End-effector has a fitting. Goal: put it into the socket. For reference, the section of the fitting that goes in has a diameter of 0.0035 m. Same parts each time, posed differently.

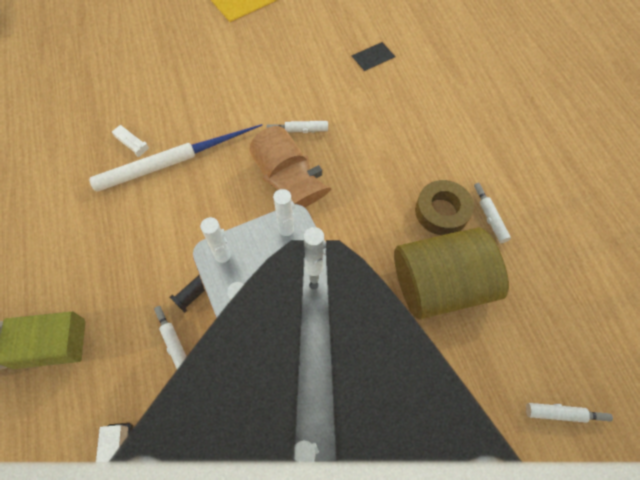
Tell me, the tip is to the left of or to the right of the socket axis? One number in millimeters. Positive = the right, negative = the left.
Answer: 0
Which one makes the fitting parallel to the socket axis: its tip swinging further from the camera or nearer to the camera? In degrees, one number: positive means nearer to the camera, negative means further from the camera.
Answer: 0
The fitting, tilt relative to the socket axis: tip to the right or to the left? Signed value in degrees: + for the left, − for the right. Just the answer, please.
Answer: 0
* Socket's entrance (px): (313, 285)
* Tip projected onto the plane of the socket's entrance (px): (314, 282)

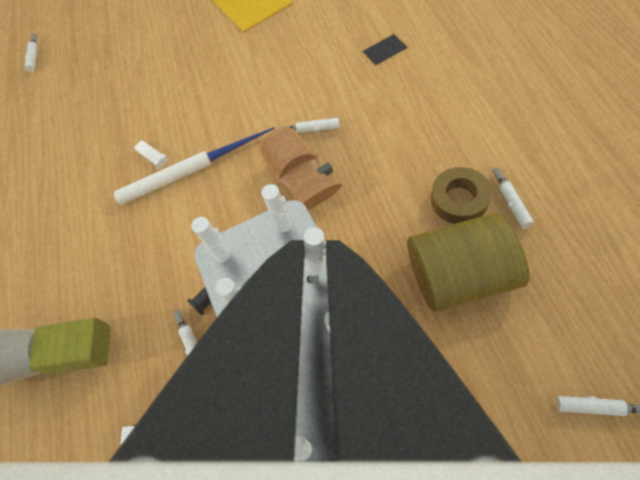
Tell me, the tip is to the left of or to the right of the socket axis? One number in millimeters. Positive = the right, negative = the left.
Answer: 1
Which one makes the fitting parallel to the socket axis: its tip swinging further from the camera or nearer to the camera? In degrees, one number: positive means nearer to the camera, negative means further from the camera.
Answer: 3
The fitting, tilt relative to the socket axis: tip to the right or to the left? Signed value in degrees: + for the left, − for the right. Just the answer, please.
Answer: 7
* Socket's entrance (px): (311, 279)
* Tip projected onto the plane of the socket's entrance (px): (314, 279)

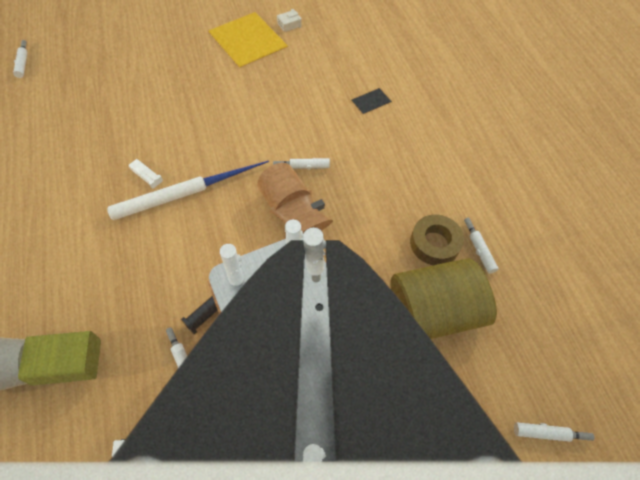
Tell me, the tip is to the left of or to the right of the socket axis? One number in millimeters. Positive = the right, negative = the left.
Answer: -2
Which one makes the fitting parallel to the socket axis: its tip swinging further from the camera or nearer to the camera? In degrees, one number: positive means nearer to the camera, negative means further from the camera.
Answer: 5
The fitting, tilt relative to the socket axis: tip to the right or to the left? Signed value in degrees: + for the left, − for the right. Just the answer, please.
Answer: -2
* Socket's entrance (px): (319, 307)
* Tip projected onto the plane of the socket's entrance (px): (315, 302)

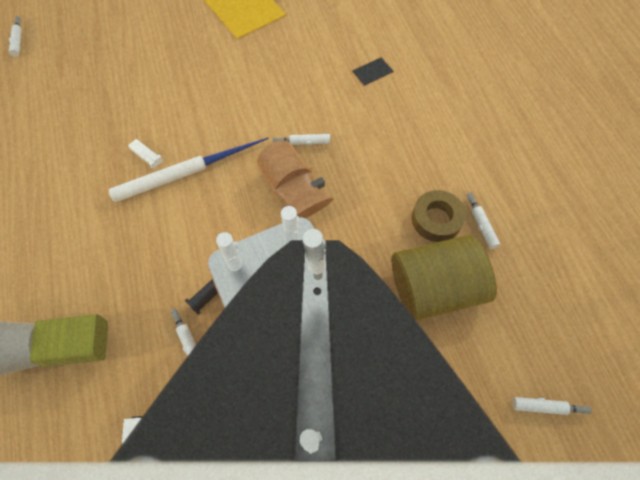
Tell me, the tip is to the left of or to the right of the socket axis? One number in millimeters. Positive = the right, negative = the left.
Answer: 0
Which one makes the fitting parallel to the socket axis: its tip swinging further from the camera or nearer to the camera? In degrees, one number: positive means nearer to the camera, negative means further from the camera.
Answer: 2
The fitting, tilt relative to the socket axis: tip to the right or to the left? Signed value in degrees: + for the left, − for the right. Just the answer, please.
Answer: -2
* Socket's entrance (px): (317, 291)
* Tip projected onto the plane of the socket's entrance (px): (318, 295)

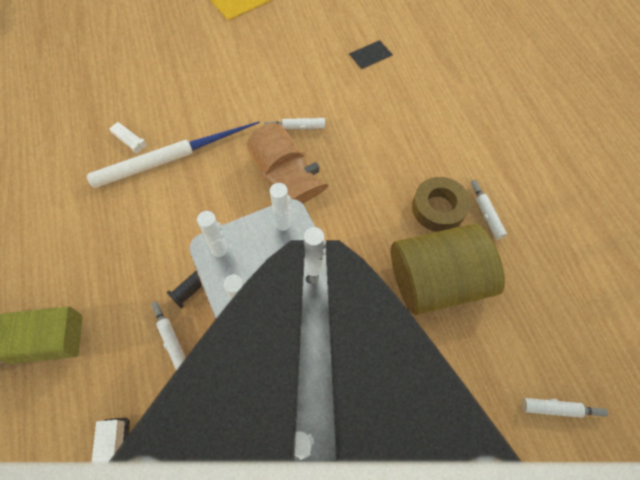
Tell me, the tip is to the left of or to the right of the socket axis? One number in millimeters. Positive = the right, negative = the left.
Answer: 2
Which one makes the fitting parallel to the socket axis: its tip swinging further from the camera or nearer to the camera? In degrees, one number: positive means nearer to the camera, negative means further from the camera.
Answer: 0
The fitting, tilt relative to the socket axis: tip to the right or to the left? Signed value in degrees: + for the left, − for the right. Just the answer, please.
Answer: 0
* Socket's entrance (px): (310, 279)
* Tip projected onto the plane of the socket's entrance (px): (314, 281)
